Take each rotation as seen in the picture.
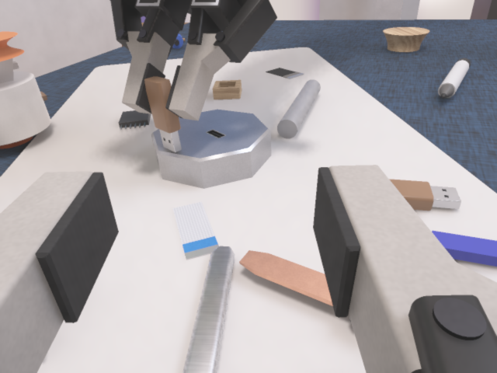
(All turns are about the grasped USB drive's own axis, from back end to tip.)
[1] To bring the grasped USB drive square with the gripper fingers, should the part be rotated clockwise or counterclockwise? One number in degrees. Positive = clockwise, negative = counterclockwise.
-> -20.8
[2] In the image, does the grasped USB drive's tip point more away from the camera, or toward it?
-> away
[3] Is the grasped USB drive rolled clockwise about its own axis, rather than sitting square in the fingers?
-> yes
